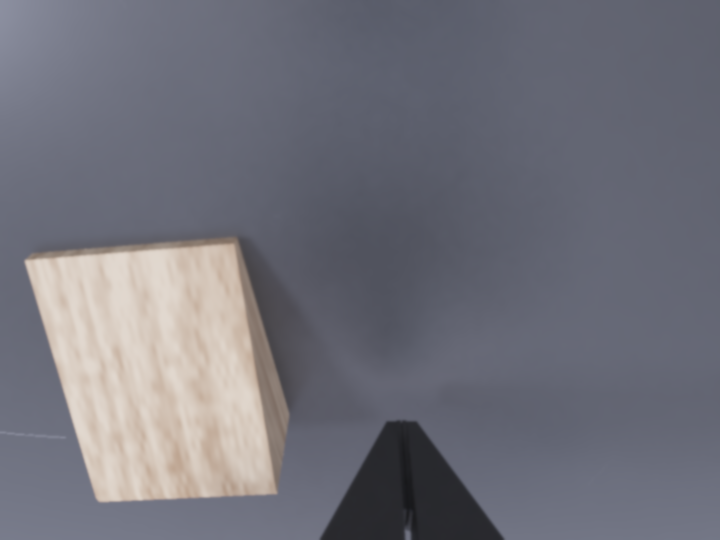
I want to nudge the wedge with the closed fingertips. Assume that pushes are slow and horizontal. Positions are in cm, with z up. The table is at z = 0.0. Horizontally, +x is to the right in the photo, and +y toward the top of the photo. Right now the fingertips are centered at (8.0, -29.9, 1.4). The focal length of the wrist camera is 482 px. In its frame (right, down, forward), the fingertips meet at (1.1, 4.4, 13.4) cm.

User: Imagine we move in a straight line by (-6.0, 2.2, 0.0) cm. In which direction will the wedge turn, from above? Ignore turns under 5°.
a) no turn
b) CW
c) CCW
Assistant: c

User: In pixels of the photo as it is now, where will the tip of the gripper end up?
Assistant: (168, 374)

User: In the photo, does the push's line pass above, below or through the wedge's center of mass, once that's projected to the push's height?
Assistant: Above it
